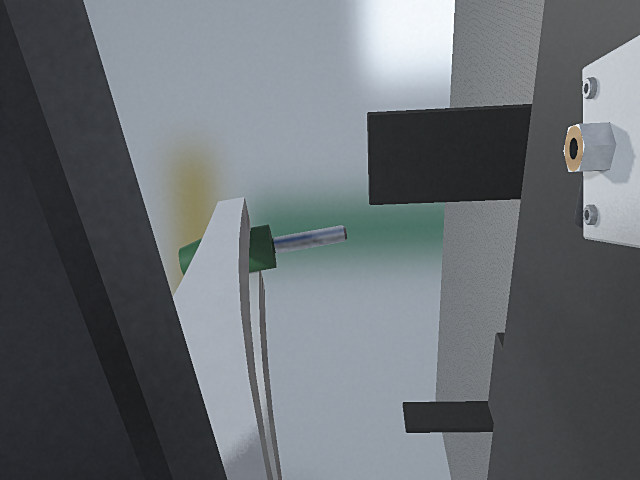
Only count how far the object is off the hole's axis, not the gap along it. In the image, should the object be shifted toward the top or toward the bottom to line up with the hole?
Toward the top
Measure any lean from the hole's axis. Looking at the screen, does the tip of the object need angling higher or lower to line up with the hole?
Lower
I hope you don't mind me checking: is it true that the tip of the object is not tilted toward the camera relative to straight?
Yes
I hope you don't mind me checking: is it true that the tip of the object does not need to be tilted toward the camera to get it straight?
No
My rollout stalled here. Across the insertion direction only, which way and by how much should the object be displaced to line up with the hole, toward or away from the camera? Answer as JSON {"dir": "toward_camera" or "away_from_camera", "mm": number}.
{"dir": "toward_camera", "mm": 17}
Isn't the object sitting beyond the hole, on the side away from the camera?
Yes
